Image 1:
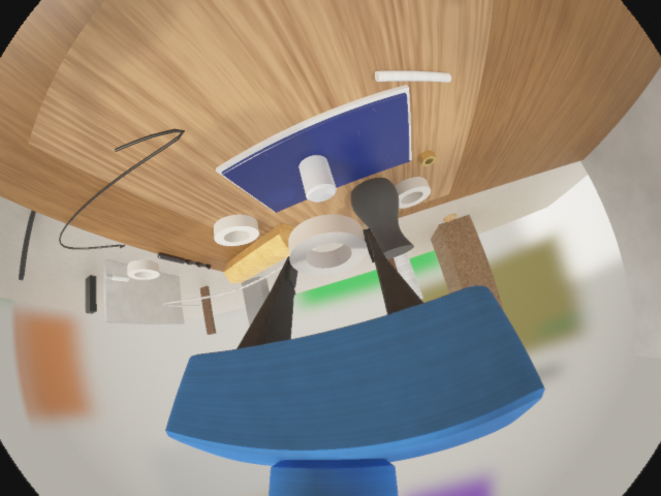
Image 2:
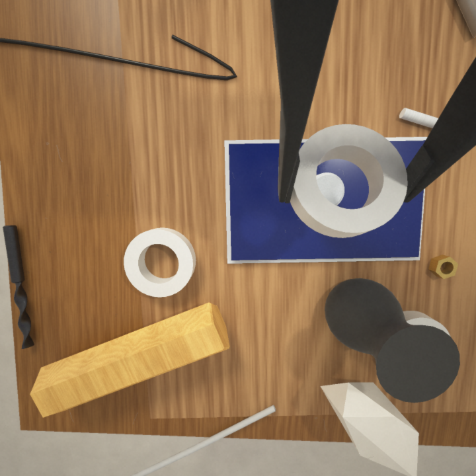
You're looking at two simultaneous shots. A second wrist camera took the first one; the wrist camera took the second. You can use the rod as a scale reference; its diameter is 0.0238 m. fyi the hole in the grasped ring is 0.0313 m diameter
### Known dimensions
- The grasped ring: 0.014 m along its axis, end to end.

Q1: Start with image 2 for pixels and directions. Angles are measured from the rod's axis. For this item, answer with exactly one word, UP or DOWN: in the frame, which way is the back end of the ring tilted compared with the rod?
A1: UP
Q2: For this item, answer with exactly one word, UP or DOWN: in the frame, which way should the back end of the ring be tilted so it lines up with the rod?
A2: DOWN
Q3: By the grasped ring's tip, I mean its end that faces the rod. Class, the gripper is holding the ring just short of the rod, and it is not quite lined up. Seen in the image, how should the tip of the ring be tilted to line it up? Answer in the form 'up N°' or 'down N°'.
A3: up 17°
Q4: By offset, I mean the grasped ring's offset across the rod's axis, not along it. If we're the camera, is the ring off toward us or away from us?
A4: toward us
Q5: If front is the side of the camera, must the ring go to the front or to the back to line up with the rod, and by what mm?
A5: To the back, 6 mm.
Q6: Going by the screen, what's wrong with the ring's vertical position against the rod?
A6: It's high
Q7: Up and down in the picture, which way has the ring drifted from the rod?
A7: Up
